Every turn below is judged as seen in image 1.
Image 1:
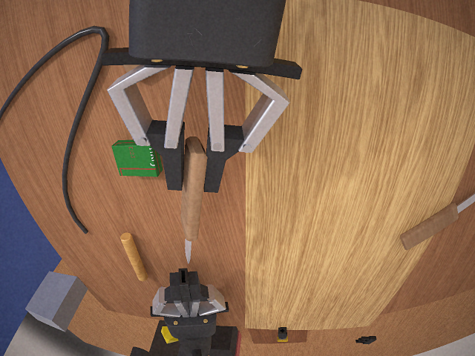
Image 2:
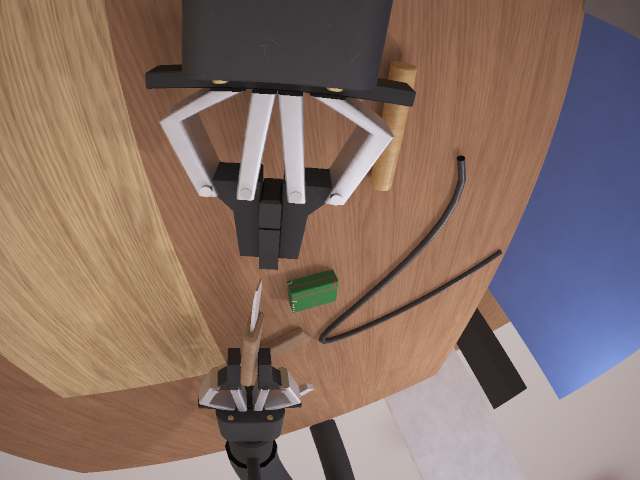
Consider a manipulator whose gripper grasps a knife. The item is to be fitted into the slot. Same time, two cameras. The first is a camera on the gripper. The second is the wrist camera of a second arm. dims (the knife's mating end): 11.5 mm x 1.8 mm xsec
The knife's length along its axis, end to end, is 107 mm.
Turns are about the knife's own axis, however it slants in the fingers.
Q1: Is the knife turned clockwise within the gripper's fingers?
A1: no
